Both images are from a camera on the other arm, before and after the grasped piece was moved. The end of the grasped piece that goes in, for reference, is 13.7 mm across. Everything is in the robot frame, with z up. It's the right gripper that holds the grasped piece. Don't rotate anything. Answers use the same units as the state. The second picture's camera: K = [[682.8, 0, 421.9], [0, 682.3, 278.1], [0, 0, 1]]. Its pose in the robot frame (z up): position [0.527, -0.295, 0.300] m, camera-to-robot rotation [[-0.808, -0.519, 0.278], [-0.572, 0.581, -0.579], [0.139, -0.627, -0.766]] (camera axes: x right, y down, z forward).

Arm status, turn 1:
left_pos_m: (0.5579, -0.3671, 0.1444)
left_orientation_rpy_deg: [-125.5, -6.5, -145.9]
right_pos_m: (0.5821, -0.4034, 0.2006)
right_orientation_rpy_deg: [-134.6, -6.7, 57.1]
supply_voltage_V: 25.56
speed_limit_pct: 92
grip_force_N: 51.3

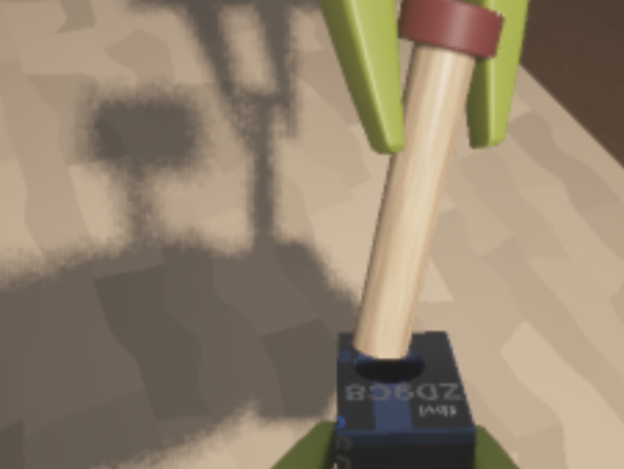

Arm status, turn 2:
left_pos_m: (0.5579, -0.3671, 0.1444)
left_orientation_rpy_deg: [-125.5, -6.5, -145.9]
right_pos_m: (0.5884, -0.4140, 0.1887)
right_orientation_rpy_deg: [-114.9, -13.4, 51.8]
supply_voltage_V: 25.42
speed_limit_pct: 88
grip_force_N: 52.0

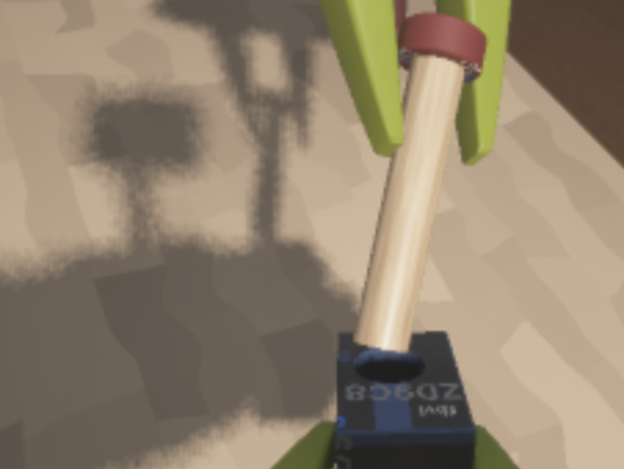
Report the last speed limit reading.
88%
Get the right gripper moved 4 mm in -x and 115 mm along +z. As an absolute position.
(0.5844, -0.4140, 0.3037)
